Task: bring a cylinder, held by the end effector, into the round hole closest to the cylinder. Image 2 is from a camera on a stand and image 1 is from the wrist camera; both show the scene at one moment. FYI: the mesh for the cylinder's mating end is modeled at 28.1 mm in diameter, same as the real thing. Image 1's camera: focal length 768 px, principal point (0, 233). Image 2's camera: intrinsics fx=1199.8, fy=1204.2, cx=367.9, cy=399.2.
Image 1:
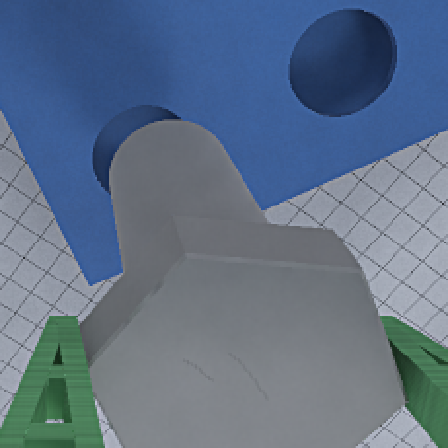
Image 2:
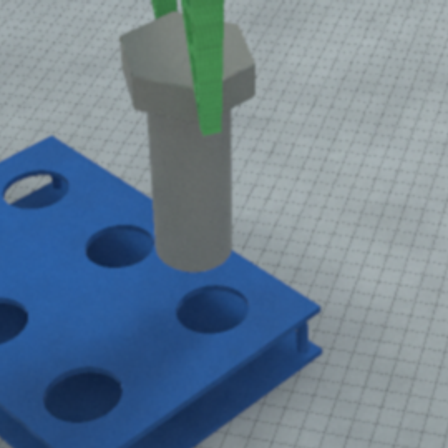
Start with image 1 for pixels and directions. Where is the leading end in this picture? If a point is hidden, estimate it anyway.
(167, 174)
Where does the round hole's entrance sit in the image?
(143, 156)
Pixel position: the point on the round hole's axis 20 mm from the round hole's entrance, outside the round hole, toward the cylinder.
(157, 177)
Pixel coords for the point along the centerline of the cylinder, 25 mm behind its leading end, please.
(182, 215)
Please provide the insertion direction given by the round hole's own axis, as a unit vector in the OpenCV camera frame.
[0.00, -0.37, 0.93]
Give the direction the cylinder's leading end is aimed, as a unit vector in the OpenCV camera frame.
[0.07, -0.42, 0.91]
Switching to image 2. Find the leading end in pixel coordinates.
(194, 250)
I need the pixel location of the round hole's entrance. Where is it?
(212, 309)
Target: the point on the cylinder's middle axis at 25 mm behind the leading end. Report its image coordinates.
(192, 197)
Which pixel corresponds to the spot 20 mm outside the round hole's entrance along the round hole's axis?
(207, 269)
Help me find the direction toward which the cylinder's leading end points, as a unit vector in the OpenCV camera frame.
[-0.08, 0.66, 0.75]
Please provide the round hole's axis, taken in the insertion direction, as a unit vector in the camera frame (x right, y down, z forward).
[0.00, 0.69, 0.72]
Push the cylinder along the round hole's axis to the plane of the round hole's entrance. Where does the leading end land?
(202, 311)
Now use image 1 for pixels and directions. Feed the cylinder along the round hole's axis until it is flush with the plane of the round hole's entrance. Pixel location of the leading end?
(145, 141)
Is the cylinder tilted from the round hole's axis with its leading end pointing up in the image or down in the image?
up
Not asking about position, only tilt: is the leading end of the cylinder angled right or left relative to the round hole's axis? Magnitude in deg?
4° right
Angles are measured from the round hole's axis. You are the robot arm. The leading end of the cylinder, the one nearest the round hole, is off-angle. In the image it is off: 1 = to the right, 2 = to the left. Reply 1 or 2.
1
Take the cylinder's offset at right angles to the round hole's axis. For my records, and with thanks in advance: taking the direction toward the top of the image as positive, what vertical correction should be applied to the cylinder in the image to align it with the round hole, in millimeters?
-4 mm
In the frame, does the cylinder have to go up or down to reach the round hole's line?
It has to go down in the frame.
